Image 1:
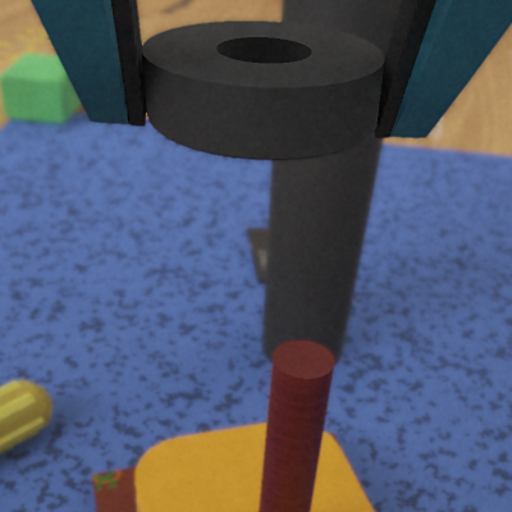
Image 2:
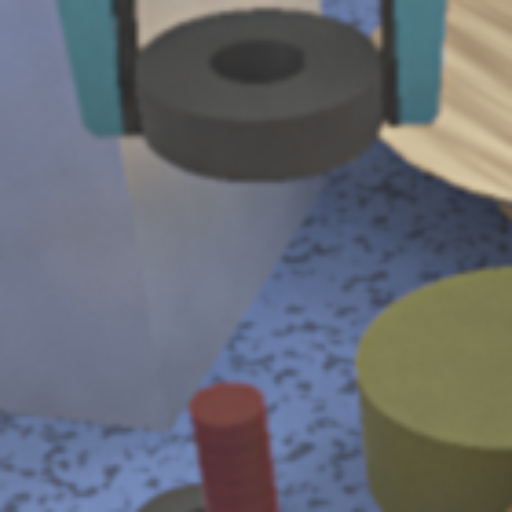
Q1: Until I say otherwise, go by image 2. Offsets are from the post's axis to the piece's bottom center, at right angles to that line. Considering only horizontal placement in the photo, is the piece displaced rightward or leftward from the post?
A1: It's displaced rightward.

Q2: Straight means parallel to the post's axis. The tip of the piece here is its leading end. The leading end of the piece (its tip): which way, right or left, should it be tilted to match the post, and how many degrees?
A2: Right, 2.6°
